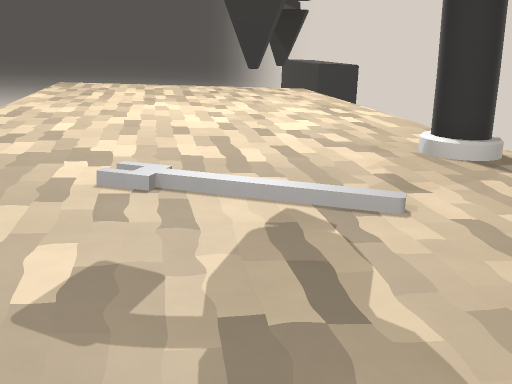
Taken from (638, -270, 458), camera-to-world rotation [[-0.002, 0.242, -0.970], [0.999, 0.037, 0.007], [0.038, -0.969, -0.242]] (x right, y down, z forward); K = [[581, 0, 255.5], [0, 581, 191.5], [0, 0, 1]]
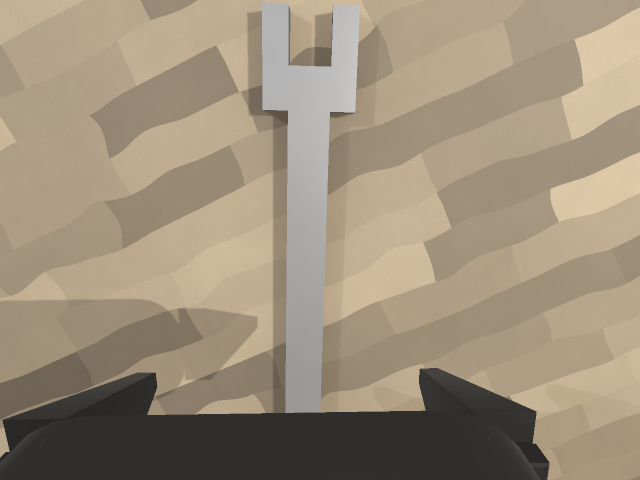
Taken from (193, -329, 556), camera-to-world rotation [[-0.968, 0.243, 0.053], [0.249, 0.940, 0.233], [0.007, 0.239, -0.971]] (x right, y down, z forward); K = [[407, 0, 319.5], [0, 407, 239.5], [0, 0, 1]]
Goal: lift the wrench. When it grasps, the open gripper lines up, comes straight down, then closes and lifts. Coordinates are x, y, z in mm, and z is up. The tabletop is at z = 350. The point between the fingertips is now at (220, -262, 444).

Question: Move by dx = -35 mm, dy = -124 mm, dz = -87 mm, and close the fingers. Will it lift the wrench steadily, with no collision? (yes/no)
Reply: no

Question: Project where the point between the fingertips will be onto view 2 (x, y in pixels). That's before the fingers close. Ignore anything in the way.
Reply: (302, 5)

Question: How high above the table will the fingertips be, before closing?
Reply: 7 mm

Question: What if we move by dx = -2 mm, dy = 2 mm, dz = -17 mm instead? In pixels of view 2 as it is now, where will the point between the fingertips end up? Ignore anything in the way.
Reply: (298, 353)

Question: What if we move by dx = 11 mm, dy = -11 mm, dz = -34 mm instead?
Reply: (257, 310)

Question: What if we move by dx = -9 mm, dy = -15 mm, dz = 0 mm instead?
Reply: (302, 326)

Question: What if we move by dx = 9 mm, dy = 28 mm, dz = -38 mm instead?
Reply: (291, 388)

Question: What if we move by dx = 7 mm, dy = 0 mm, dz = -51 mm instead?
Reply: (281, 313)

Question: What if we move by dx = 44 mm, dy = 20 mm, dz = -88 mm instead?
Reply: (230, 334)

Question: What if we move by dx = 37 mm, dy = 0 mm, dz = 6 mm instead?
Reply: (166, 417)
